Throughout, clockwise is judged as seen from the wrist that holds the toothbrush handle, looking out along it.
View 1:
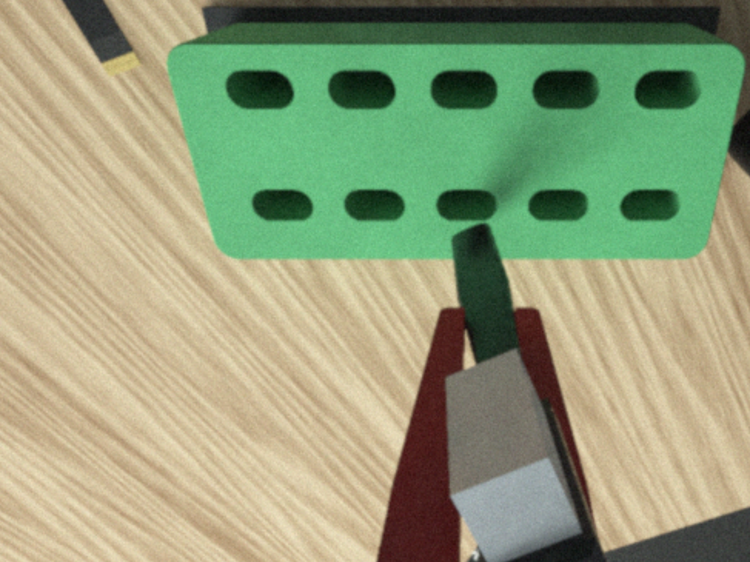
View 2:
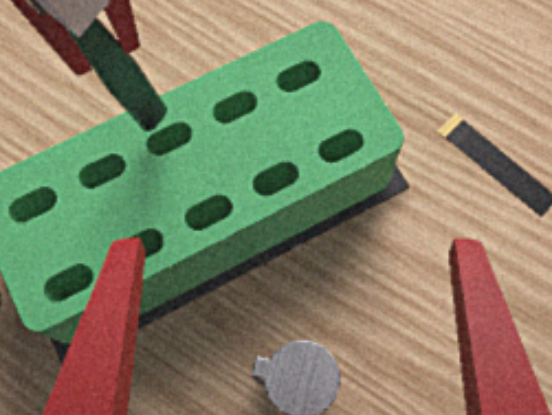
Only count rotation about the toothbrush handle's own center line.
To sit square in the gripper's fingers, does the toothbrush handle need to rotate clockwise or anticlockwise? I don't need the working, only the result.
Clockwise
